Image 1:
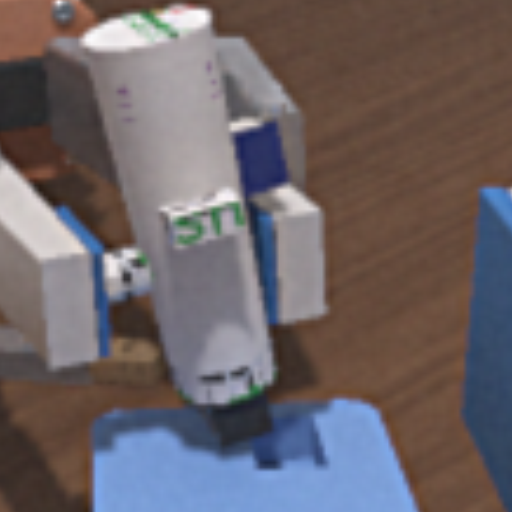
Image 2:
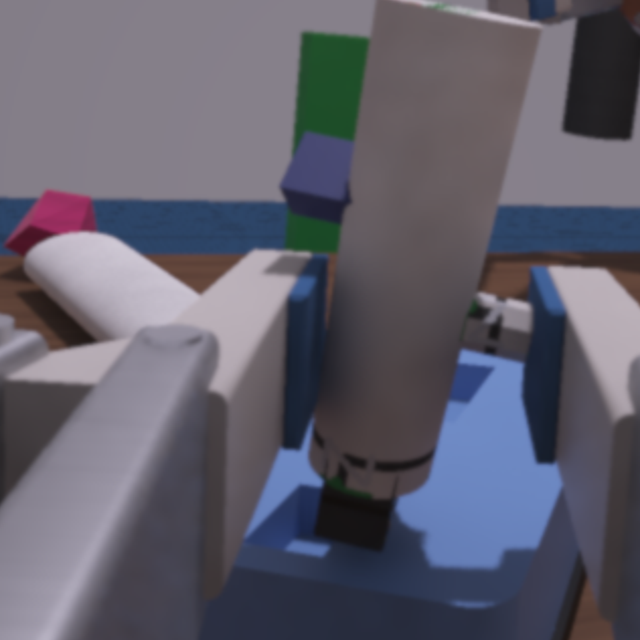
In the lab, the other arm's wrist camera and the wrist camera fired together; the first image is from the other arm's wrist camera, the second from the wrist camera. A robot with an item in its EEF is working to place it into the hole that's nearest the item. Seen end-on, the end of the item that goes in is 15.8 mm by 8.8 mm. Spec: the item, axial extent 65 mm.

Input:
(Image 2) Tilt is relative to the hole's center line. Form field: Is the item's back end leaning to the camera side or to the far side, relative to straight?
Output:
The back end leans 4.3° to the camera side.

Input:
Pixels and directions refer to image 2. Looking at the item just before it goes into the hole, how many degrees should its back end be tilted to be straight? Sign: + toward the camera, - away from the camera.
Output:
-4.3°

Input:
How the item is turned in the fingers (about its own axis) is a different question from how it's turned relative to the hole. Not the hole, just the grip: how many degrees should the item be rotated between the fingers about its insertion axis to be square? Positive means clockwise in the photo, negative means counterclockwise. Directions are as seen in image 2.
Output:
-6.0°

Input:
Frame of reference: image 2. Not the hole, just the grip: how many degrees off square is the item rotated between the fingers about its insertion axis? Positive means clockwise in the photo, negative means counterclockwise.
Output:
6.0°

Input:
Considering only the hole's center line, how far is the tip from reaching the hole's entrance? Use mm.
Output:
2.8 mm

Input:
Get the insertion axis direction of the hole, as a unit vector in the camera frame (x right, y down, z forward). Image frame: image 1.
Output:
[0.03, 0.97, 0.23]

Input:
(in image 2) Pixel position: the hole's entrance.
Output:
[310, 517]

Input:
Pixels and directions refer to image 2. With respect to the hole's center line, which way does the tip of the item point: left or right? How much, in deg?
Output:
Left, 9.8°

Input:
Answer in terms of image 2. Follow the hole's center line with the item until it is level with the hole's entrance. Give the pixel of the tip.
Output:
[359, 534]

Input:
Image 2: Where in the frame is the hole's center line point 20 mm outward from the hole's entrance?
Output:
[309, 373]

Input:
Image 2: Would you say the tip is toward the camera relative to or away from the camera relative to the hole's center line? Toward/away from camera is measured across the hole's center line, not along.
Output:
Toward

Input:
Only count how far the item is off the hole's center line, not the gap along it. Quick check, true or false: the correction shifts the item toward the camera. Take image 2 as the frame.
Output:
False

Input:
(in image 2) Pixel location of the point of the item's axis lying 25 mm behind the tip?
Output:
[395, 332]

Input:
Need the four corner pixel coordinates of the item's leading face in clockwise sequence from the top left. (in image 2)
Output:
[339, 479], [399, 493], [381, 552], [314, 536]

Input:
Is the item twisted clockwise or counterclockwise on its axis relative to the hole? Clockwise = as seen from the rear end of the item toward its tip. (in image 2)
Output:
Counterclockwise

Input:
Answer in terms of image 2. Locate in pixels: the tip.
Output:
[359, 513]

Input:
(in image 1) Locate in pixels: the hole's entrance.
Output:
[285, 441]

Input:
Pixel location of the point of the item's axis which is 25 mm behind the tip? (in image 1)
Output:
[201, 275]

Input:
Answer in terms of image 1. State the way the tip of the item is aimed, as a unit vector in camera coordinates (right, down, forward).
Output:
[0.21, 0.95, 0.23]

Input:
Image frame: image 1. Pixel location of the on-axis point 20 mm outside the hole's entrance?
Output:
[284, 322]

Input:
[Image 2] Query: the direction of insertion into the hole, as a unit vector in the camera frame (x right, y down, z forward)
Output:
[-0.02, 0.99, 0.16]

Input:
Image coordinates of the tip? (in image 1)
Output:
[234, 421]

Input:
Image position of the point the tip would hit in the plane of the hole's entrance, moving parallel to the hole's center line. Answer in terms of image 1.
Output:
[235, 437]

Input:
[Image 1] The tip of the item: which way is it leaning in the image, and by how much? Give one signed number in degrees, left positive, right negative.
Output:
-10.7°

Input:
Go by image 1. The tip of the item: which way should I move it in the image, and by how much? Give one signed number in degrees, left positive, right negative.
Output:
10.7°
